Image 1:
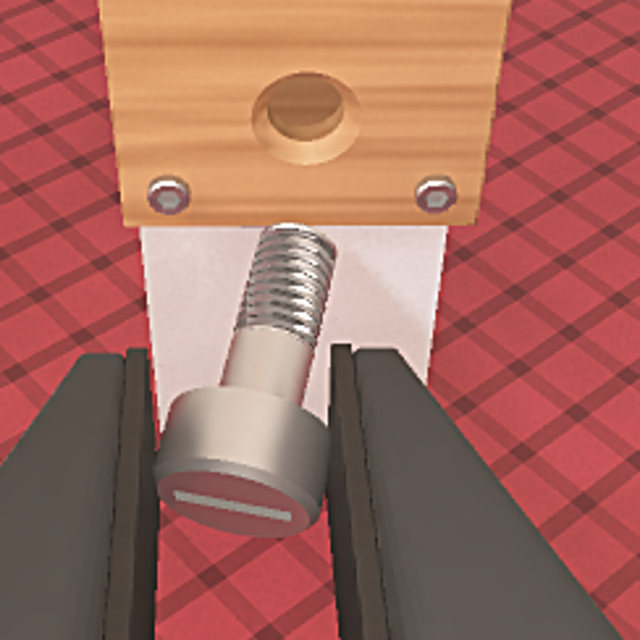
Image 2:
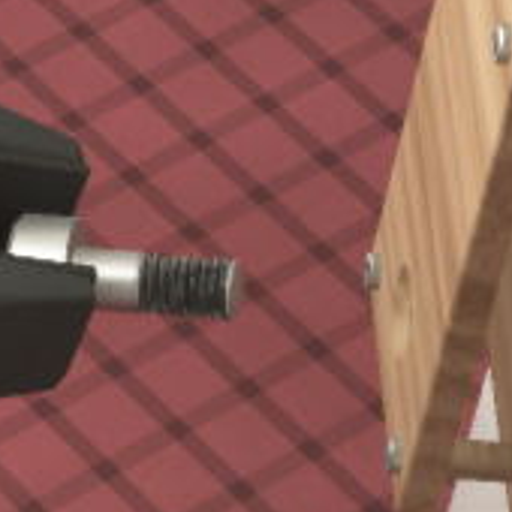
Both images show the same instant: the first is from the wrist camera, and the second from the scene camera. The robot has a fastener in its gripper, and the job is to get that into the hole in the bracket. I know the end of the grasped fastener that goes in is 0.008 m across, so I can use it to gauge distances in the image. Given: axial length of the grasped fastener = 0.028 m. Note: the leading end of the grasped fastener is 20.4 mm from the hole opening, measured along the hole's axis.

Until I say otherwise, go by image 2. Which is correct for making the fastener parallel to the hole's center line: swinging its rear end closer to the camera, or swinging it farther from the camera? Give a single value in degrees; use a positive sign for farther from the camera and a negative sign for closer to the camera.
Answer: -20

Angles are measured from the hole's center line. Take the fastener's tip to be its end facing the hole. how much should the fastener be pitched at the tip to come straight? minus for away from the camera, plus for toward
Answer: -20°

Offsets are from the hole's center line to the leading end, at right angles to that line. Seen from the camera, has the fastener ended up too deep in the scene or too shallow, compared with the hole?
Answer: Too deep

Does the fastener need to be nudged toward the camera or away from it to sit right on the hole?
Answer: Toward it

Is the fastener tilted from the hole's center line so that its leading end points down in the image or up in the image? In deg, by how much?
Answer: 1 deg down

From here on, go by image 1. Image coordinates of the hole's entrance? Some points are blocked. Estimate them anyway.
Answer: (306, 119)

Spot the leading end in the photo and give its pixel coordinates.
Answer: (298, 244)

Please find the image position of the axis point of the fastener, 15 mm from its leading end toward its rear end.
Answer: (265, 378)

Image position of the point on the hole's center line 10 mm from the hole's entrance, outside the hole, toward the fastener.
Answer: (310, 179)

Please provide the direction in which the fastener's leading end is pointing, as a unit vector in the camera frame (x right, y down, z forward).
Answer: [0.19, -0.88, 0.44]

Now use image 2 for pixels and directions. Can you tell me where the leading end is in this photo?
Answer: (236, 290)

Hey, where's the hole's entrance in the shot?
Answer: (401, 312)

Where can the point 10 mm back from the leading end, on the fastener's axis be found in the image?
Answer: (156, 284)

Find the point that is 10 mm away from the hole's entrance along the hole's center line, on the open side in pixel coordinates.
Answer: (321, 307)

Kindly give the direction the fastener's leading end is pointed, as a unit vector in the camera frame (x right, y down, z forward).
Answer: [0.94, 0.04, -0.35]

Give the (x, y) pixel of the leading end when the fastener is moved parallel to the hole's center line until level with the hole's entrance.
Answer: (401, 300)

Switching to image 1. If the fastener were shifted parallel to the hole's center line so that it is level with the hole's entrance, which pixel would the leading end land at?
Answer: (291, 117)

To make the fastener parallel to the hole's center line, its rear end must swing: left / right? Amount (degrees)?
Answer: 15 deg right
